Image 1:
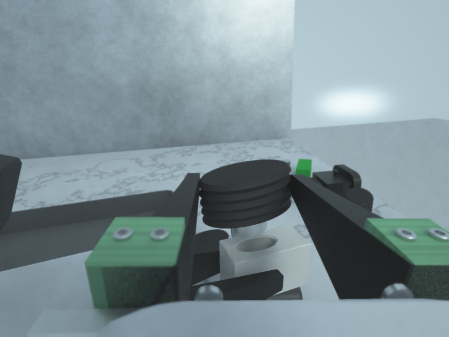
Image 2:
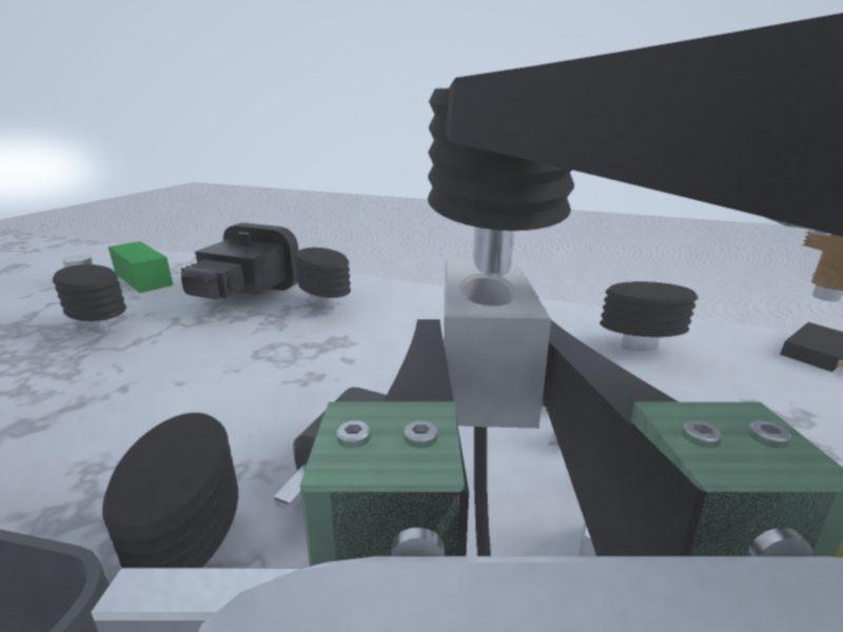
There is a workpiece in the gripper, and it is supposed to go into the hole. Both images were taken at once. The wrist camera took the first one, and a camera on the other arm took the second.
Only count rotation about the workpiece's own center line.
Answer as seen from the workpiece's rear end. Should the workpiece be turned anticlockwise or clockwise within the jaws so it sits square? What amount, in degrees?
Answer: Clockwise, 19°
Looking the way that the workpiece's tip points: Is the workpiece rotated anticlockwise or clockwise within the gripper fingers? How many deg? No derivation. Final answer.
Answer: Anticlockwise, 19°
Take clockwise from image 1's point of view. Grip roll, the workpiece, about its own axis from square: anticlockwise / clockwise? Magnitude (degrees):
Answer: Anticlockwise, 19°
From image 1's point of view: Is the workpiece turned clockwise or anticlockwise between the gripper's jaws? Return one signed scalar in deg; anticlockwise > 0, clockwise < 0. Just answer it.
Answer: 19
